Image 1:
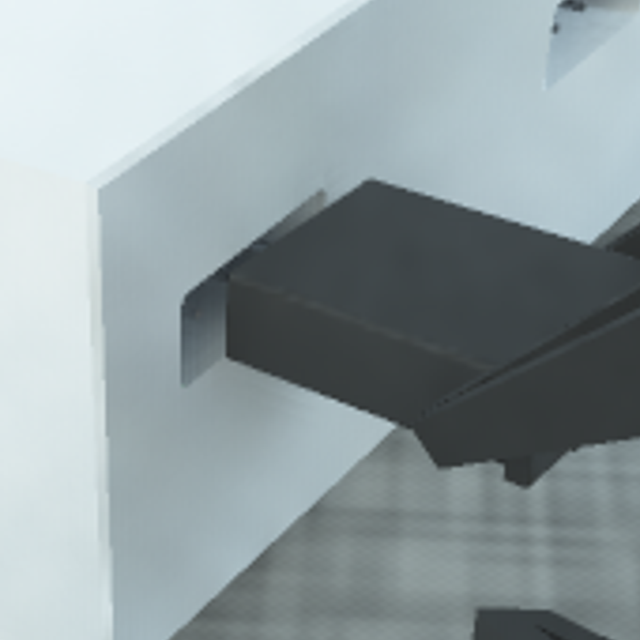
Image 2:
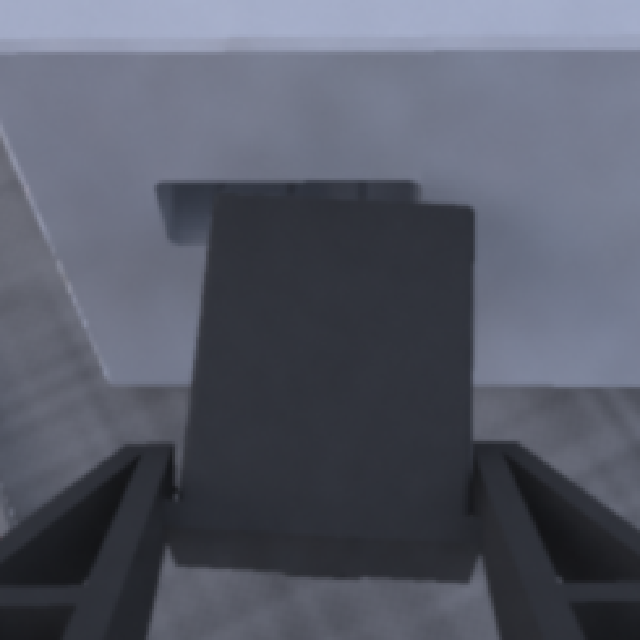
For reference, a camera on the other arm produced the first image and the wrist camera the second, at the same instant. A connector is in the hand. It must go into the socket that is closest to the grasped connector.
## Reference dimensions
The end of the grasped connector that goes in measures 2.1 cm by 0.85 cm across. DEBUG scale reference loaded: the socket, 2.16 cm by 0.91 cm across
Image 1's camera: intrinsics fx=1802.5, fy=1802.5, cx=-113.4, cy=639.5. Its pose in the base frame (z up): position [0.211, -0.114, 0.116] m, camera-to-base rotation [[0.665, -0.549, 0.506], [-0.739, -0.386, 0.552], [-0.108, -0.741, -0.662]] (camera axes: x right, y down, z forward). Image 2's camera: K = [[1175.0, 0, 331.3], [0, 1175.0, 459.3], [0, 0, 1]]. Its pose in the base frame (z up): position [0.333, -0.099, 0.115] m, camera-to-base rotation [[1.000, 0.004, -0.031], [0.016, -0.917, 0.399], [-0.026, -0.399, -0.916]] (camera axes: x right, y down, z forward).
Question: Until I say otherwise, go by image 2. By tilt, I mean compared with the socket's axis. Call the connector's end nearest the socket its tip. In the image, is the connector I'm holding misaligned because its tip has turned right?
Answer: Yes
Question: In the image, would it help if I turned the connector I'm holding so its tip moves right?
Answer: No
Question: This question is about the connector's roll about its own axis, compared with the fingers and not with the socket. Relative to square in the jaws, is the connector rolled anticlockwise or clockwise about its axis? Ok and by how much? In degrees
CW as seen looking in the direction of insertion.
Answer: 0 degrees
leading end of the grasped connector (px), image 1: [297, 266]
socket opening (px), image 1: [254, 287]
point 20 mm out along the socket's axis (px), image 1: [469, 357]
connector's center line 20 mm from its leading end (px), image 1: [508, 338]
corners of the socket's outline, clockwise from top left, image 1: [180, 298], [325, 185], [320, 277], [180, 392]
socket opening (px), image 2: [290, 214]
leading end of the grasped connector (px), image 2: [343, 227]
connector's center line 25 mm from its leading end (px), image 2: [325, 509]
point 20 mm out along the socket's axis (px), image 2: [282, 432]
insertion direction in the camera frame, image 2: [0.02, -0.92, 0.40]
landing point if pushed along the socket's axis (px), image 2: [343, 213]
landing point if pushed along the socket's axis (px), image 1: [283, 261]
